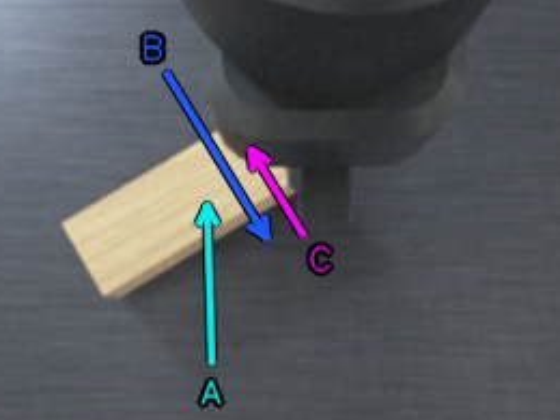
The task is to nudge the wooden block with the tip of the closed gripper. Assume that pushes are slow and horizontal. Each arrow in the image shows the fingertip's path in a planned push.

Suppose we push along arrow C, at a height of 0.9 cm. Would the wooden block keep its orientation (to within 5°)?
No
